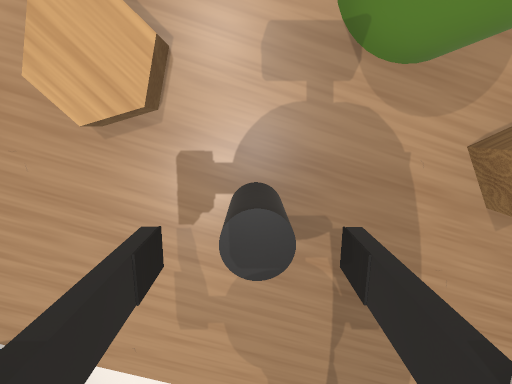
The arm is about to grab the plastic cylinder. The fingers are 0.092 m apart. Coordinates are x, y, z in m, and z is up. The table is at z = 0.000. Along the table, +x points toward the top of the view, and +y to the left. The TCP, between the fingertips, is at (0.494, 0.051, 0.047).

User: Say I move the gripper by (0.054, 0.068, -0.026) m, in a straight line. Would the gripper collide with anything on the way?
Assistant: Yes.
